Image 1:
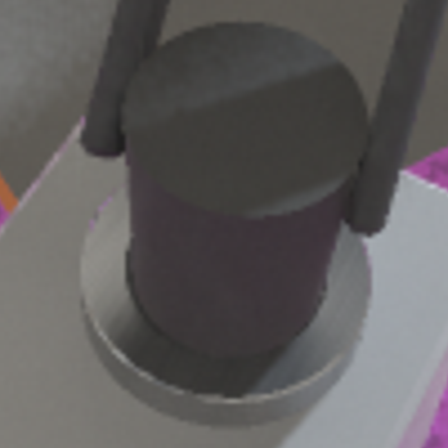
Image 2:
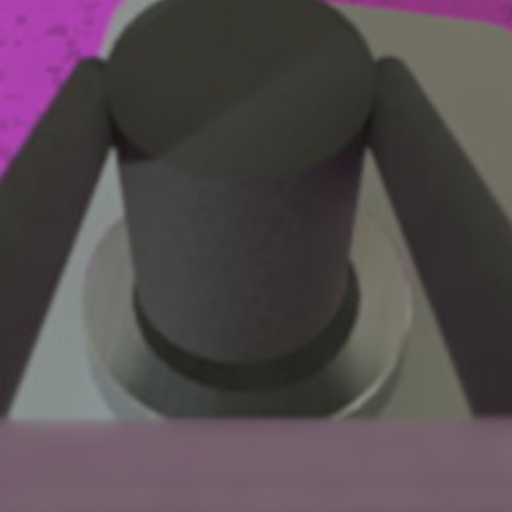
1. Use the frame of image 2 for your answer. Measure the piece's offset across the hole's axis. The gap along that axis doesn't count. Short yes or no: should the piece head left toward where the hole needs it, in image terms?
No

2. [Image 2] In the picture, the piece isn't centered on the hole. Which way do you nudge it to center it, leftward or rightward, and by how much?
Rightward, 0.7 mm

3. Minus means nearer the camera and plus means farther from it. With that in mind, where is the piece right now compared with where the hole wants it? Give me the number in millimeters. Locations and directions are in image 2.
+1.7 mm

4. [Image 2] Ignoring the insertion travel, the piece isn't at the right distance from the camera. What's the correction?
Bring it closer to the camera.

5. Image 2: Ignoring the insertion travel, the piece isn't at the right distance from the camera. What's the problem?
It's too far from the camera.
